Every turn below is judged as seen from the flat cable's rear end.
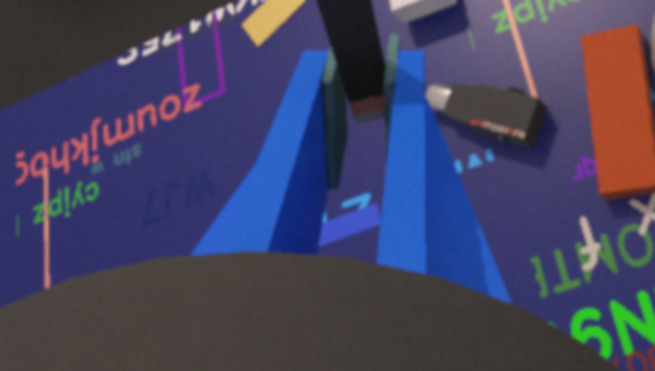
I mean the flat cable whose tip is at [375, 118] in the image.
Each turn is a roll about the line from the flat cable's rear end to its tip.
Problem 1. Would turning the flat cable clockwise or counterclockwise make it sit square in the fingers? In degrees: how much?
Clockwise, 12 degrees
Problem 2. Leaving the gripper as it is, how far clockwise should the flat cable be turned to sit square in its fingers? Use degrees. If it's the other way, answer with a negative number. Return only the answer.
12
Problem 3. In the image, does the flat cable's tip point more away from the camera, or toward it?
Away
